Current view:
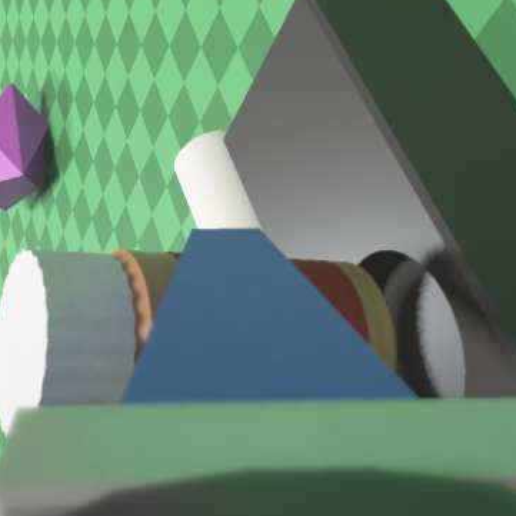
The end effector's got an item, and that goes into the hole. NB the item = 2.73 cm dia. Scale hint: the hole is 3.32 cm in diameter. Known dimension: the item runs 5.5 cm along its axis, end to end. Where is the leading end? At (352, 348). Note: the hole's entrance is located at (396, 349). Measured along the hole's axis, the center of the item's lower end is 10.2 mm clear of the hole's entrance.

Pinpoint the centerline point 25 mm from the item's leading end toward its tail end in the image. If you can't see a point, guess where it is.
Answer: (213, 346)

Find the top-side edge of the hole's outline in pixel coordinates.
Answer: (376, 251)

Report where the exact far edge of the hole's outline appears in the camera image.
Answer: (341, 357)

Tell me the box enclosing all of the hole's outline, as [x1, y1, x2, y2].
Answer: [339, 249, 464, 453]

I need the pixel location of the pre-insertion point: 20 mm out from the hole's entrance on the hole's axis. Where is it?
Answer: (294, 365)

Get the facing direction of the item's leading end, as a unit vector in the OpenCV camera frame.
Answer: [0.90, 0.12, 0.42]

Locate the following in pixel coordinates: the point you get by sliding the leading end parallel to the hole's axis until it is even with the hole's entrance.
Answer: (403, 340)

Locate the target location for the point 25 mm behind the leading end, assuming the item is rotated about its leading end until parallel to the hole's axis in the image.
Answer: (215, 369)

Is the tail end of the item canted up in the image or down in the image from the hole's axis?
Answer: up

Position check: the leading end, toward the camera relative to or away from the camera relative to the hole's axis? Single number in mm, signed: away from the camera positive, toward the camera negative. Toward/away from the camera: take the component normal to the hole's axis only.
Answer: -2.5

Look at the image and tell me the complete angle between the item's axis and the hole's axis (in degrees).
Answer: 7.5
